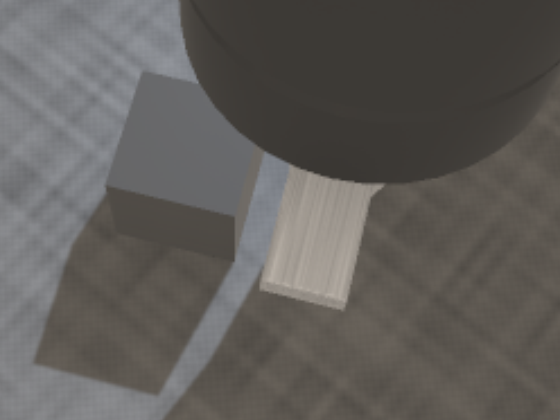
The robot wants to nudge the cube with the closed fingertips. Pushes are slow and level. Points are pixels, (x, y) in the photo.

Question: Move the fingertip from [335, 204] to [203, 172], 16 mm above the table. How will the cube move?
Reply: It slides along with almost no turn.
